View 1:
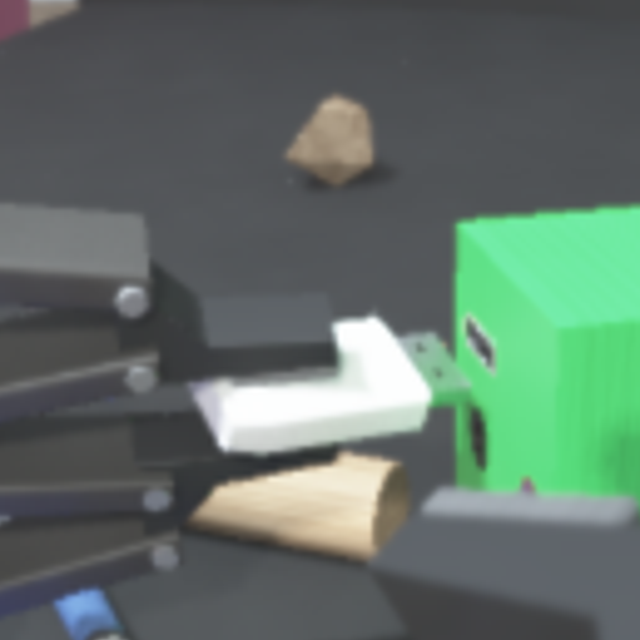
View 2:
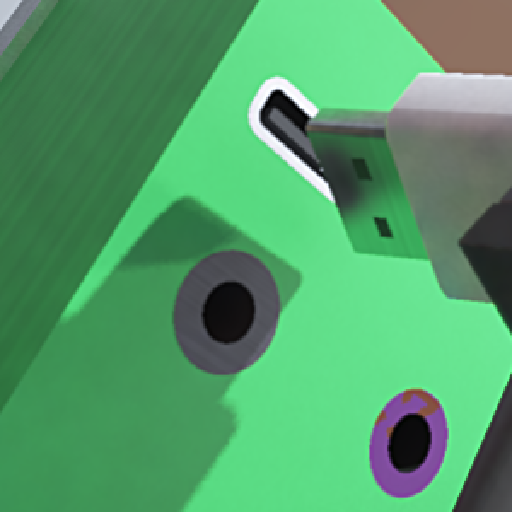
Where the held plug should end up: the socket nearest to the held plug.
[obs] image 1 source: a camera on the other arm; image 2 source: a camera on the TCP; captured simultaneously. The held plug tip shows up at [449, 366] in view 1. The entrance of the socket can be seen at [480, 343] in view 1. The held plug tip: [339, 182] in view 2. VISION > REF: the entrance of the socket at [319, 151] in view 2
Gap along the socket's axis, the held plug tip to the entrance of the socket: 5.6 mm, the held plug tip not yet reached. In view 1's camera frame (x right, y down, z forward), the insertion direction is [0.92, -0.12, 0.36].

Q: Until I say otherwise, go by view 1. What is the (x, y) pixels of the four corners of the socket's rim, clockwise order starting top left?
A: [466, 315], [494, 348], [494, 372], [466, 338]
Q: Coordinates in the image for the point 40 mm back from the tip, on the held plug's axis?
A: [242, 394]
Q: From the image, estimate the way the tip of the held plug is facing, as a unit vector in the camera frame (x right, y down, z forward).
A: [0.79, -0.13, 0.60]
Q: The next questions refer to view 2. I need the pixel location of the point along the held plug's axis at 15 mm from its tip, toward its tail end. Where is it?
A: [476, 193]
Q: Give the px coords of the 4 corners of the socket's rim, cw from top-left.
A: [275, 82], [378, 179], [360, 214], [253, 119]
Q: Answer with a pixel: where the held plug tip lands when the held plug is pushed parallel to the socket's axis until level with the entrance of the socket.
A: [302, 181]
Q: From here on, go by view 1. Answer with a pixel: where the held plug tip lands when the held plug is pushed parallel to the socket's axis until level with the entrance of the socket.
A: [479, 363]
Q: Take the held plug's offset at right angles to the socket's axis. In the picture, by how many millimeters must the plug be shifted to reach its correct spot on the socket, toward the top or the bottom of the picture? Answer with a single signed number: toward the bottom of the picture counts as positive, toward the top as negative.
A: -3.5 mm
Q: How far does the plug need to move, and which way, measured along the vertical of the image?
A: 3.5 mm toward the top
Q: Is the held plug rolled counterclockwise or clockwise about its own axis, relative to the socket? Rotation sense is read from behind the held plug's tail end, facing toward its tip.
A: Clockwise
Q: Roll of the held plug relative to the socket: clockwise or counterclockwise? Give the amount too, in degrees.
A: Clockwise, 18°
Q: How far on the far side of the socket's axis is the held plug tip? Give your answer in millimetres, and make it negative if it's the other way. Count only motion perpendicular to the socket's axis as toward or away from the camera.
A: 1.5
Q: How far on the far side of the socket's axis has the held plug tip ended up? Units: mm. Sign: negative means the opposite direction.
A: 1.5
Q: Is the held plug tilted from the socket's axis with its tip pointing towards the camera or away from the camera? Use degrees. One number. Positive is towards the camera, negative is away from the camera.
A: -15
